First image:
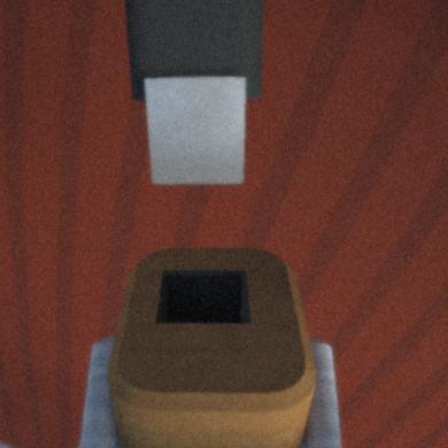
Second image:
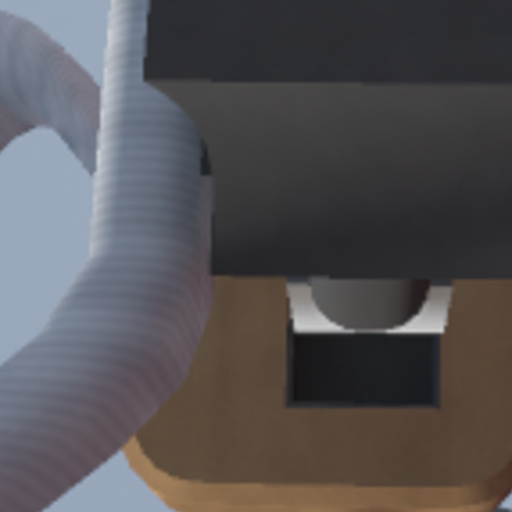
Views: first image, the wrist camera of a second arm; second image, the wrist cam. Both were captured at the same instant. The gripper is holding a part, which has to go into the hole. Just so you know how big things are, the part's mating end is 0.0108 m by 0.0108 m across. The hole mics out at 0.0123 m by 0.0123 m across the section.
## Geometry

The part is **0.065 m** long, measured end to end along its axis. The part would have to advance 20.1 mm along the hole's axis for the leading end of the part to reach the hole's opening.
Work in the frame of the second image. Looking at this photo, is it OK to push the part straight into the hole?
Yes. It's lined up and straight, so guide it straight in.
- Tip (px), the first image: x=198, y=168
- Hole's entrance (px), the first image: x=203, y=294
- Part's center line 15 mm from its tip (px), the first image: x=195, y=54
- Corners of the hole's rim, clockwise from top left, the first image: x=166, y=272, x=242, y=272, x=247, y=321, x=159, y=320
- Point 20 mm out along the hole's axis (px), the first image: x=201, y=170
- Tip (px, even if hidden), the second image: x=370, y=263
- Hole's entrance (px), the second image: x=364, y=333
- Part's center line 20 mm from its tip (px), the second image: x=371, y=172
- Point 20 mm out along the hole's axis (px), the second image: x=363, y=269
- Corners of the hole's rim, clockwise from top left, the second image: x=295, y=264, x=434, y=266, x=435, y=403, x=291, y=401
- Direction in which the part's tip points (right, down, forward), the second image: [0.01, 0.45, 0.89]
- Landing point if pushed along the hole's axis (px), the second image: x=369, y=328
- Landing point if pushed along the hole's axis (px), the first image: x=201, y=293
